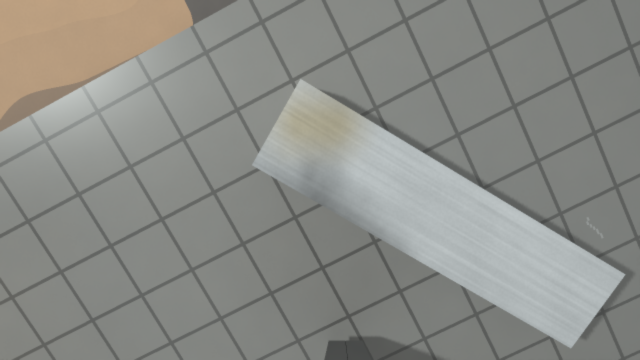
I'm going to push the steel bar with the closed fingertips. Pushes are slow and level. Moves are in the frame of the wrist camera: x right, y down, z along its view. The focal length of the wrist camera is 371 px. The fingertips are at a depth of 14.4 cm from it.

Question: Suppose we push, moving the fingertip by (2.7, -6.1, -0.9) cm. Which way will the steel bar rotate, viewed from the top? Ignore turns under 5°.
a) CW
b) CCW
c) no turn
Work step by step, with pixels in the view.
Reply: The push goes from (345, 350) to (421, 193).
In the view, it goes mostly up.
The center of mass is at (436, 215).
The push's line passes left of the center of mass.
Pushing up, left of the center of mass, turns it clockwise.
Answer: a

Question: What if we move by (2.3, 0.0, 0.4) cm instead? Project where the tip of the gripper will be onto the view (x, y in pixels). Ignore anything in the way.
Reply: (403, 346)
